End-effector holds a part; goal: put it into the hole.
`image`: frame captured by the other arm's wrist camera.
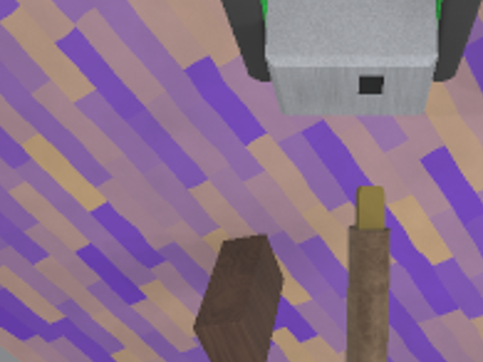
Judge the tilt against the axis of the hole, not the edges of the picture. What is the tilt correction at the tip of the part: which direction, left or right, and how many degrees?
Left, 2°

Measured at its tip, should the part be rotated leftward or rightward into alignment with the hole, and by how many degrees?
Leftward, 2°

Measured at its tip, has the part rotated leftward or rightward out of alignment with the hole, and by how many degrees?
Rightward, 2°

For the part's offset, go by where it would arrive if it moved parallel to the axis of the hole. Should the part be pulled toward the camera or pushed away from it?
pushed

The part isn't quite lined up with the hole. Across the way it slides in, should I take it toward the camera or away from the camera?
away

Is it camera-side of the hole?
Yes.

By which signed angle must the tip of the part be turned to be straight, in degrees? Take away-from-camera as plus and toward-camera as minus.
+18°
